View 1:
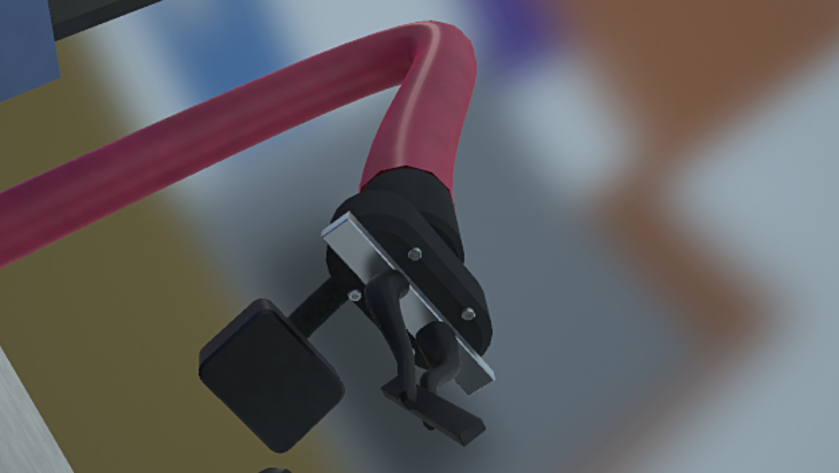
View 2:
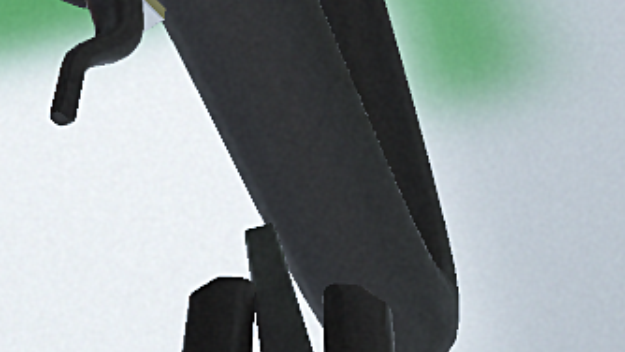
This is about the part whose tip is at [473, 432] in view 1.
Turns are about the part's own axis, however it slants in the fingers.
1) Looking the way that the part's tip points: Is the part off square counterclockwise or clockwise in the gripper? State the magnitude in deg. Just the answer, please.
Counterclockwise, 17°
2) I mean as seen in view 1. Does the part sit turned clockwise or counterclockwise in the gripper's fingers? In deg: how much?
Clockwise, 17°
